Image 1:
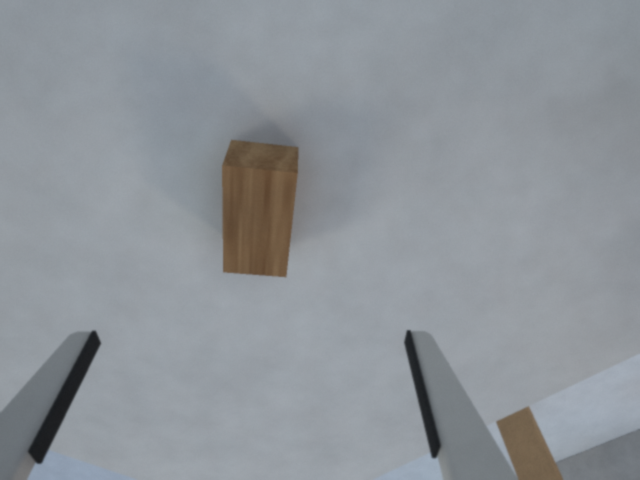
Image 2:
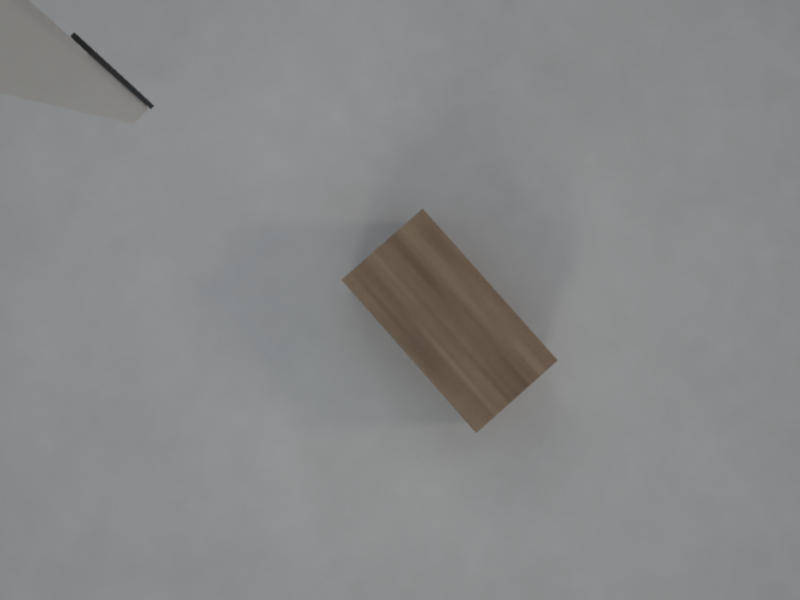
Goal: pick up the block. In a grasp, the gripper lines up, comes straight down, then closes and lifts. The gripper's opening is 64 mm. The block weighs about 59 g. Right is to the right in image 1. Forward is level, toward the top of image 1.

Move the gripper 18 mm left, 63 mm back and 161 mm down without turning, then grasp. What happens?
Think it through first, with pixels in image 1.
Open fingertips: (206, 198) and (312, 200)
Their height above the table: 14 mm
Way in: clear.
The fingers overlap it by 19 mm from their tips.
Width at the pads: 39 mm
Once gripped, the pads press on it about 5° from head-on.
Weight: about 59 g
Center of mass: (259, 211), 7 mm horizontally from the middle of where it's gripped
The pads can hold that.
Answer: It's held firmly, and lifts cleanly.
